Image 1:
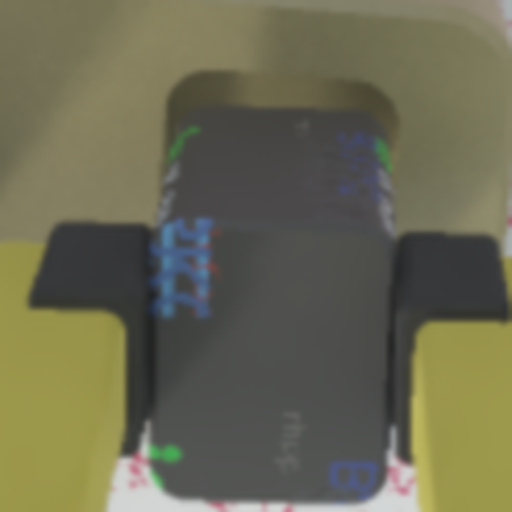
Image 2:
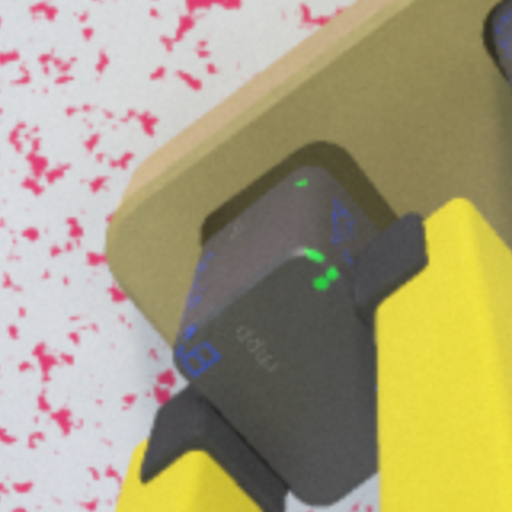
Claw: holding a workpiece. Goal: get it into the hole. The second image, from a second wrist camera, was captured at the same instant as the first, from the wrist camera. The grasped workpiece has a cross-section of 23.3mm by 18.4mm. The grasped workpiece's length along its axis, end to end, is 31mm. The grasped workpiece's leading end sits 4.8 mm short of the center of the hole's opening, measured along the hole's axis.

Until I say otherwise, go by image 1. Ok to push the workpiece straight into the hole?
Not yet. Turn the workpiece 3 degrees clockwise, as seen from its rear end. Then guide it straight in.

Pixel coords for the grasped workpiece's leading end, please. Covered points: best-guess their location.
[280, 232]

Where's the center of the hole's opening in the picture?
[275, 212]

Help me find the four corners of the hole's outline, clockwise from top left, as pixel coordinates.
[166, 65], [403, 84], [378, 351], [152, 335]

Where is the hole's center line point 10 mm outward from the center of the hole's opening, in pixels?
[272, 250]

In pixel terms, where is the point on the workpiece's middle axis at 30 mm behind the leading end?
[271, 365]

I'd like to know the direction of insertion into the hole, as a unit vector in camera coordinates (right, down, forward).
[-0.03, -0.39, 0.92]

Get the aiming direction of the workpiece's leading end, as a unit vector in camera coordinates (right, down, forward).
[-0.03, -0.39, 0.92]

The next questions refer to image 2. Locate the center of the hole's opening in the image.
[324, 266]

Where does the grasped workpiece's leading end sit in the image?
[318, 281]

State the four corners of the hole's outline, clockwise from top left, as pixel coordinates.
[184, 231], [328, 126], [461, 299], [320, 397]

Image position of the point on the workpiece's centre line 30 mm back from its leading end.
[310, 381]

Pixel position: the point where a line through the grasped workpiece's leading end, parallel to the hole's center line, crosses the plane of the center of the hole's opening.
[319, 267]

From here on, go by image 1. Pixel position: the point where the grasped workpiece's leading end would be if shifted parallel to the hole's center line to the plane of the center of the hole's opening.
[281, 214]
